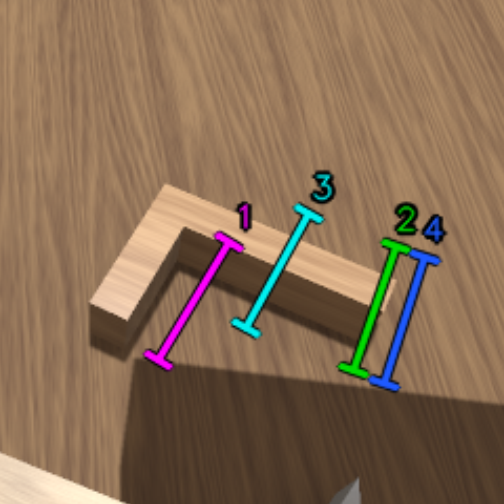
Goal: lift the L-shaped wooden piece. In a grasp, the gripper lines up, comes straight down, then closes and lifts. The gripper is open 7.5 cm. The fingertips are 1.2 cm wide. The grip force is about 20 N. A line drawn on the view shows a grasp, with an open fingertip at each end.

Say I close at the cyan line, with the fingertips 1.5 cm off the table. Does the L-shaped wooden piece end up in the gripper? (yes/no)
yes
